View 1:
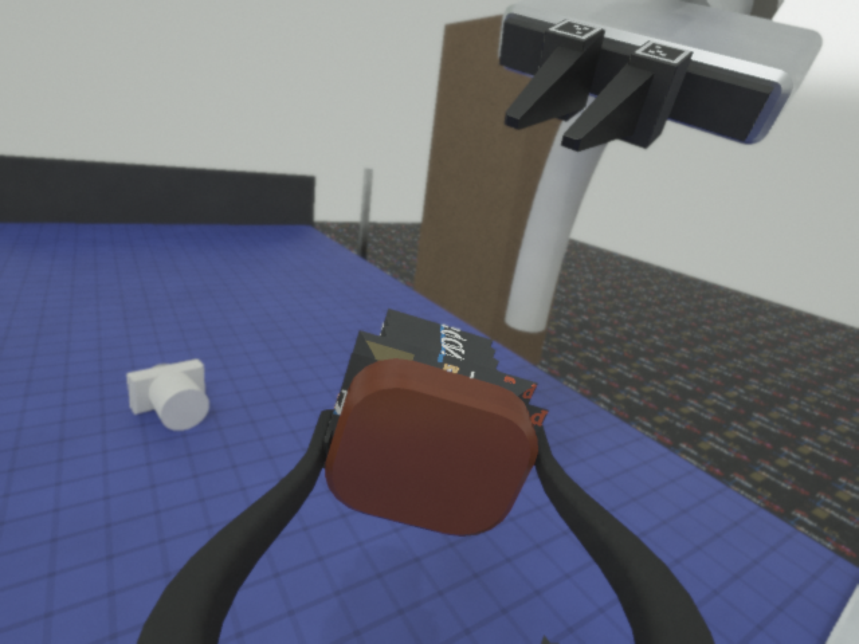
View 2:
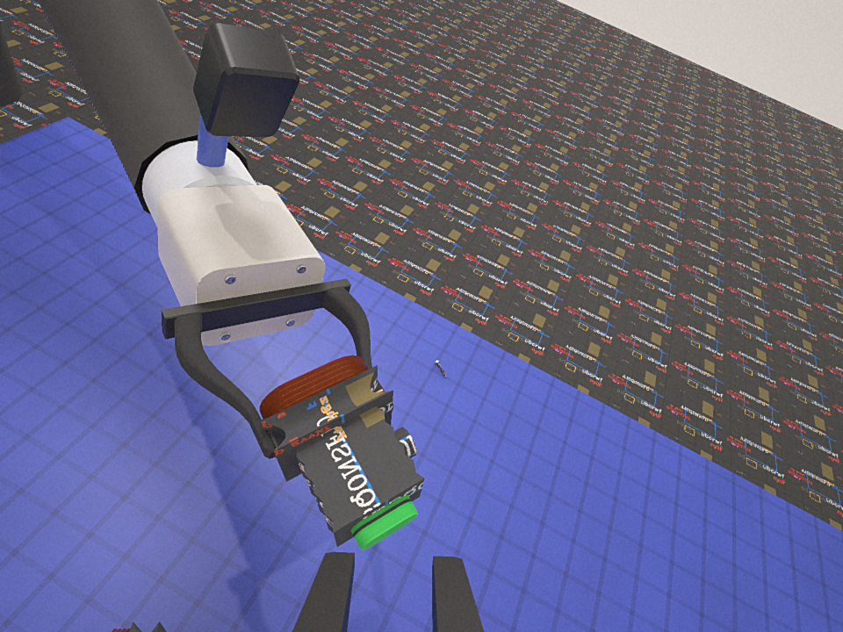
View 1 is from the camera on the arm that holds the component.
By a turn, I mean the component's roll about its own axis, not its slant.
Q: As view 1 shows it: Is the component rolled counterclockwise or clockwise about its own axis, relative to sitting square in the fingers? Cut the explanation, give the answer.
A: Clockwise
